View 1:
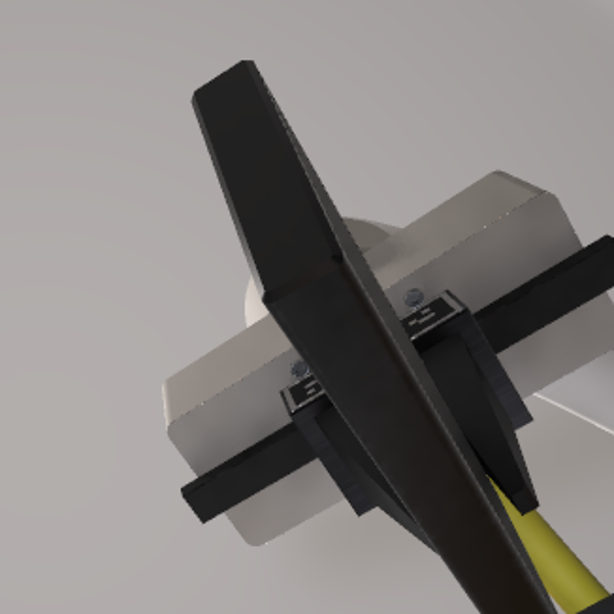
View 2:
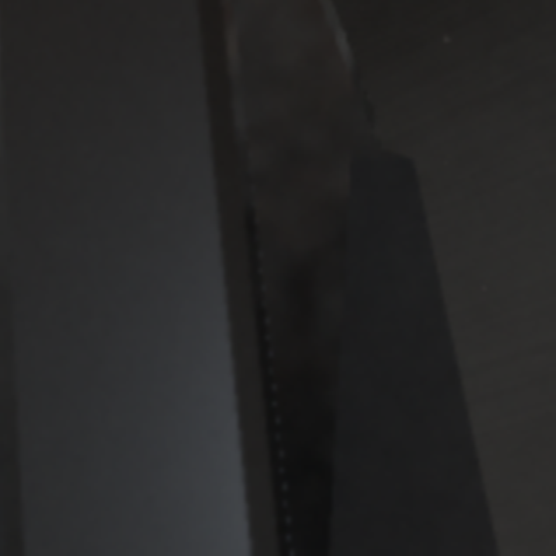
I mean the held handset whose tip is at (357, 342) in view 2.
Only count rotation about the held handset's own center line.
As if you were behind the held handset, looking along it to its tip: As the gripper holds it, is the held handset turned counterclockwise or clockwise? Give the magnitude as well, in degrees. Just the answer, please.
7 degrees counterclockwise

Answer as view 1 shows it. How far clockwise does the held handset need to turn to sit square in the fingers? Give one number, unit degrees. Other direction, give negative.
-7
